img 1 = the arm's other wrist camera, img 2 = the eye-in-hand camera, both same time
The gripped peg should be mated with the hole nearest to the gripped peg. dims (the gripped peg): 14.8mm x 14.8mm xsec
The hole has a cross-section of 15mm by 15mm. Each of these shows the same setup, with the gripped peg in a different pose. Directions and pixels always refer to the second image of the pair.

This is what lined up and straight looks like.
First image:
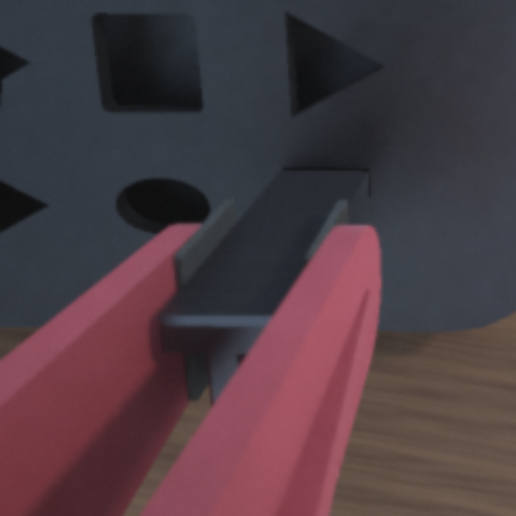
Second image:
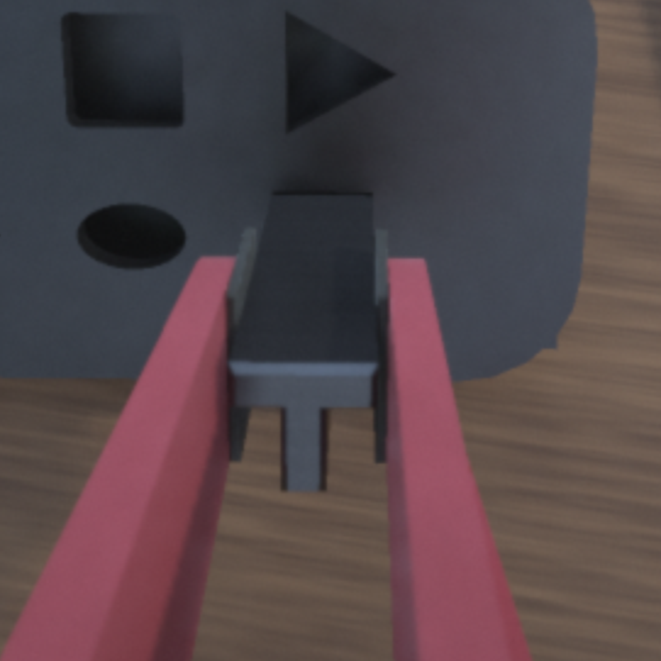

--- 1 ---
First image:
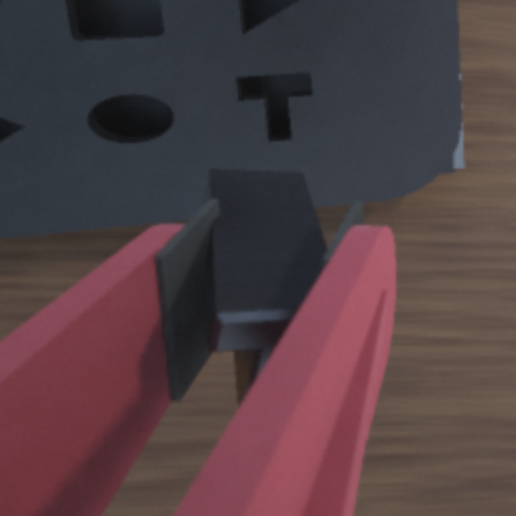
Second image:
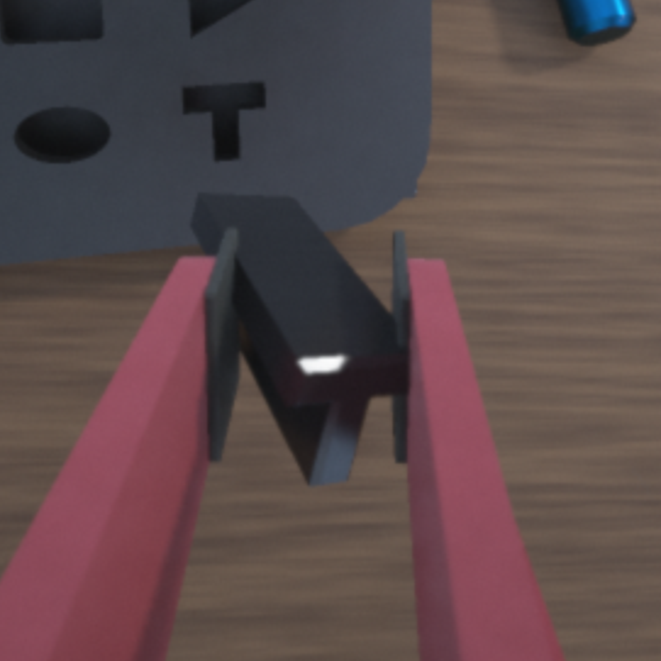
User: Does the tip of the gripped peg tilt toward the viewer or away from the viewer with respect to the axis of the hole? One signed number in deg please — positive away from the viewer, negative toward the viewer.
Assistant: -1.9
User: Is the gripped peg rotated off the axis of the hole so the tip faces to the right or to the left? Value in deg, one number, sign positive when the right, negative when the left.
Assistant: -15.7
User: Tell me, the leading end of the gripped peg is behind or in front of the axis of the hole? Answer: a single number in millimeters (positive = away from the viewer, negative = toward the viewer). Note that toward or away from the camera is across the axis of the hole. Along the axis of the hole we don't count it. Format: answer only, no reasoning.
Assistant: 6.0
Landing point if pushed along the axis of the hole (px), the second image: (229, 153)
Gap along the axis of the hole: 31.7 mm

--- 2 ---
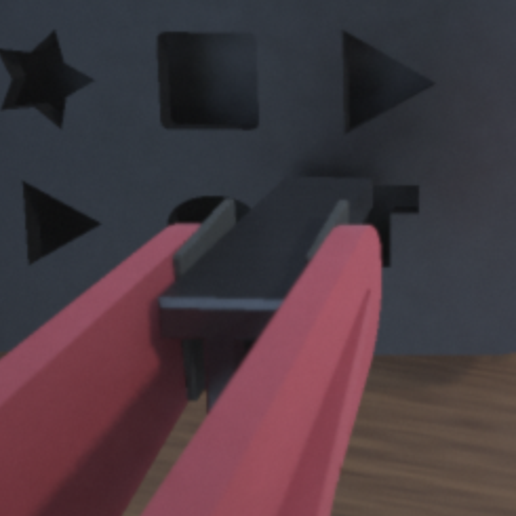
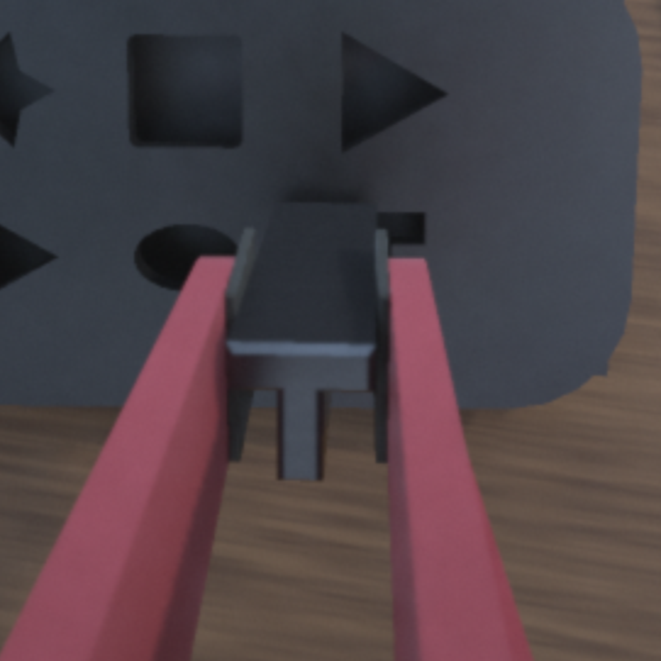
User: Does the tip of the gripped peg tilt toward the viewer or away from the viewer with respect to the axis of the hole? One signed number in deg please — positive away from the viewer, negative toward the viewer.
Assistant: -0.7
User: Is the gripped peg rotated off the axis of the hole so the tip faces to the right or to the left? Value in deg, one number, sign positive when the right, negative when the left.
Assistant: 1.3
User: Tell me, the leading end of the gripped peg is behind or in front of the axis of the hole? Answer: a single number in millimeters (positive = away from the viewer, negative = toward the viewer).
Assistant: -2.1
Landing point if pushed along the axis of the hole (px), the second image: (326, 244)
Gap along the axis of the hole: 1.5 mm
